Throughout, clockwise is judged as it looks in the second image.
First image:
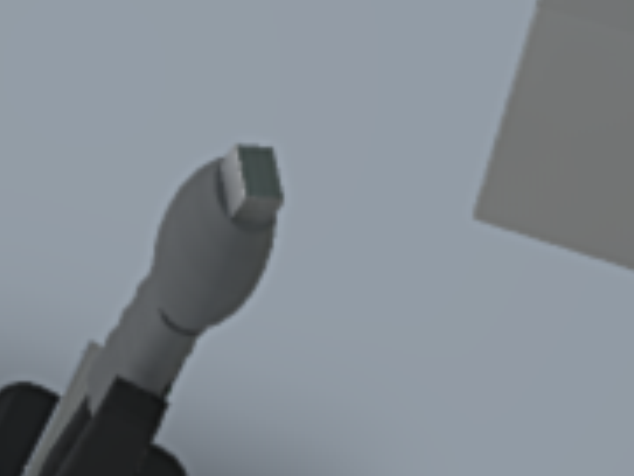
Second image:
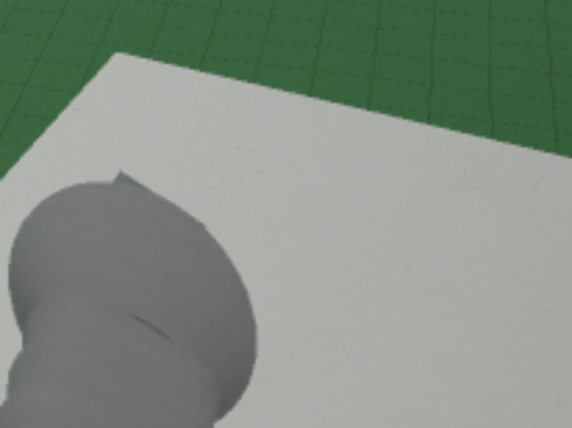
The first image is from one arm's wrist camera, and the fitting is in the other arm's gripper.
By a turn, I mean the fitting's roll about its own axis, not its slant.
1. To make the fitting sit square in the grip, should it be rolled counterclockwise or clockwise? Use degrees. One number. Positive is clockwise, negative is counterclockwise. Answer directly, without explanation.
-29
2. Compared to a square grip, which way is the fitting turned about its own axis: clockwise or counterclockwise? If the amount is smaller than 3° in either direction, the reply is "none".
clockwise
